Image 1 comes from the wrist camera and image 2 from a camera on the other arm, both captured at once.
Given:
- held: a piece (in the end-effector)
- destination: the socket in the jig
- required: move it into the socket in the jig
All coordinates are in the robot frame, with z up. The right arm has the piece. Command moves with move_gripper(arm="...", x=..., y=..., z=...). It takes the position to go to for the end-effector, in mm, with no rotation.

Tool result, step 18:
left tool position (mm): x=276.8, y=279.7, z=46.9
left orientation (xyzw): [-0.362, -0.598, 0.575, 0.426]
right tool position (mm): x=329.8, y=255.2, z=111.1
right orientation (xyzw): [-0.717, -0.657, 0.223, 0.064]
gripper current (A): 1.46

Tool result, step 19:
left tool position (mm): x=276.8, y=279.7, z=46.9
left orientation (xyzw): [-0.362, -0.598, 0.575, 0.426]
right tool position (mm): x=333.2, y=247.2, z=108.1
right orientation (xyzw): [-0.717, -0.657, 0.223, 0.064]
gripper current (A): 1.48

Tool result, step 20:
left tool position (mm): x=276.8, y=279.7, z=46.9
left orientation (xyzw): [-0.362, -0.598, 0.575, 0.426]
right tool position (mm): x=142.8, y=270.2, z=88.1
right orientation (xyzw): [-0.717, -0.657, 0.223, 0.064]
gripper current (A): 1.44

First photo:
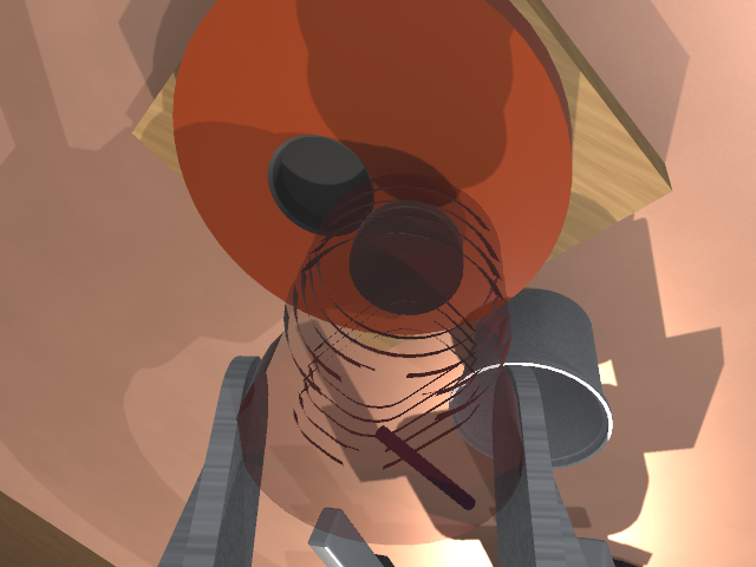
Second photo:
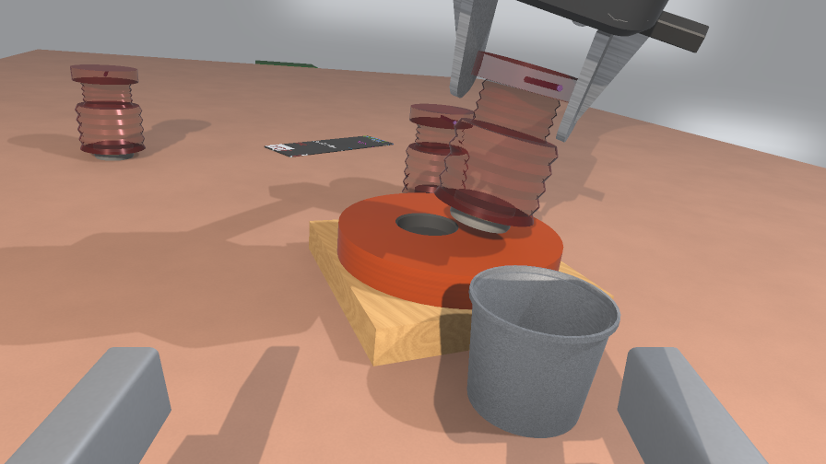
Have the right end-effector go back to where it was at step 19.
move_gripper(arm="right", x=333.2, y=247.2, z=108.1)
